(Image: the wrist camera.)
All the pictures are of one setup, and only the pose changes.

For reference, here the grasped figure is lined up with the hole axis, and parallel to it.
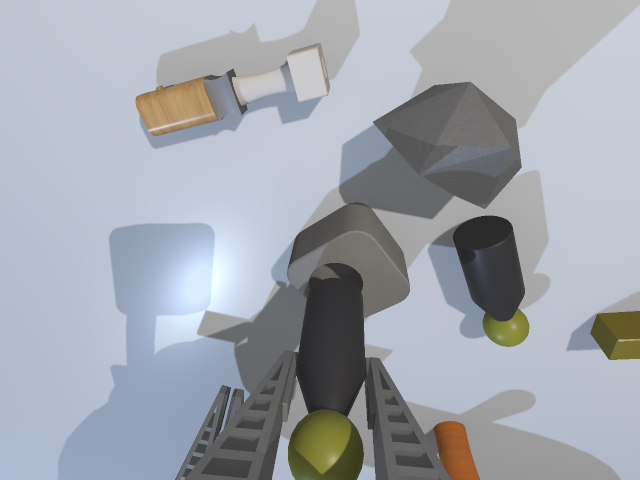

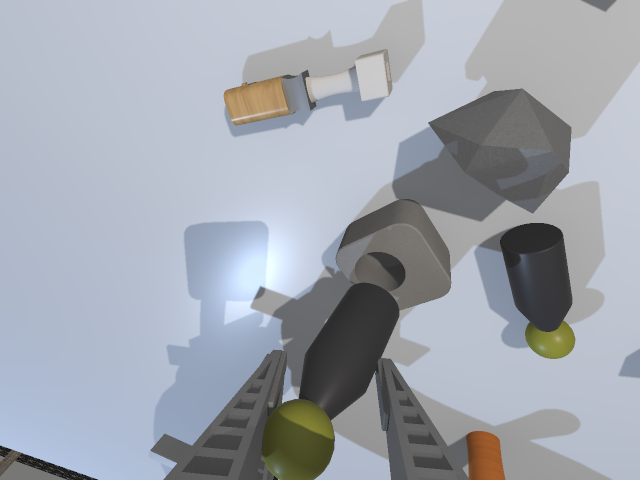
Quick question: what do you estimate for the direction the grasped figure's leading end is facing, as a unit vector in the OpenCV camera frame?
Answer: [0.46, -0.49, 0.74]

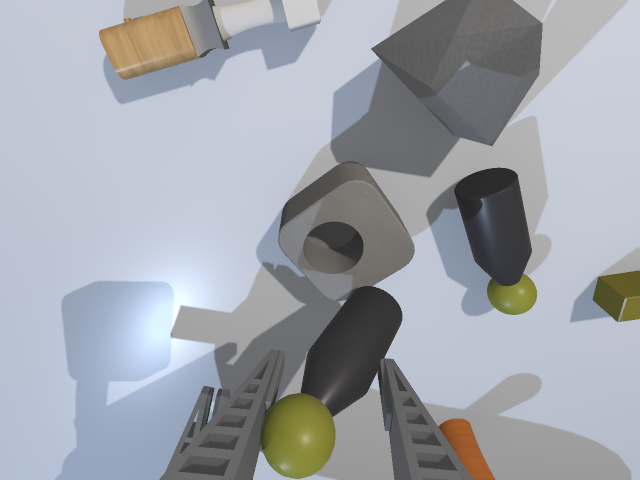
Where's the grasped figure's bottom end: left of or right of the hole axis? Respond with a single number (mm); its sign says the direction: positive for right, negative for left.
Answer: 13
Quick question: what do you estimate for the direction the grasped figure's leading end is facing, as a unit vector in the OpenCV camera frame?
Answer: [0.48, -0.42, 0.77]
